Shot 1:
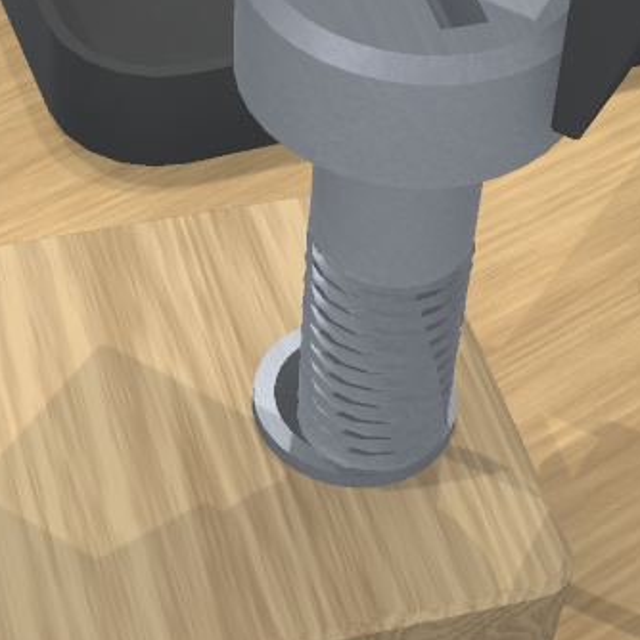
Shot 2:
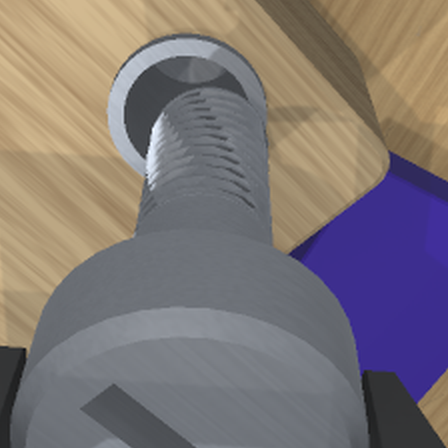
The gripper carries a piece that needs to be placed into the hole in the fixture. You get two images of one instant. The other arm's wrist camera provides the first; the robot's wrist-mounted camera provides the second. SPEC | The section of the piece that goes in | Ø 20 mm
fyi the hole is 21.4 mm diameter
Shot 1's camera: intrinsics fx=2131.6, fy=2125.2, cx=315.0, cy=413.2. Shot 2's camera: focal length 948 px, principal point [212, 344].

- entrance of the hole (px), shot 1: [355, 394]
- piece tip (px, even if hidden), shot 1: [371, 416]
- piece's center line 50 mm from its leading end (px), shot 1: [401, 138]
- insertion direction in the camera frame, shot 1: [-0.07, 0.62, 0.78]
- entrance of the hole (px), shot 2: [187, 118]
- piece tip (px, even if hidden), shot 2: [209, 139]
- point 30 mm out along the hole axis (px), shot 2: [181, 203]
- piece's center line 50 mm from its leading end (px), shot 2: [198, 312]
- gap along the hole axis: 1.3 mm
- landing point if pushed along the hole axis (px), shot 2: [209, 136]
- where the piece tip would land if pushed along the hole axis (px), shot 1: [370, 422]
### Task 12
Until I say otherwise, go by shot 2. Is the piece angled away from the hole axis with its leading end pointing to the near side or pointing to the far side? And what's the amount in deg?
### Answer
near side, 1°
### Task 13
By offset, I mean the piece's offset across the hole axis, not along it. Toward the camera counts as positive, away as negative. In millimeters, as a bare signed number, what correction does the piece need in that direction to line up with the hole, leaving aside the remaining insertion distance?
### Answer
3.1
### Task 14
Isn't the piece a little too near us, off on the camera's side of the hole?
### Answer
No
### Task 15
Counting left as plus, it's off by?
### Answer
-4.0 mm
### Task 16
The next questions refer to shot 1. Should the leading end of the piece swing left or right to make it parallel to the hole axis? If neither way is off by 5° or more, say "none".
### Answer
none
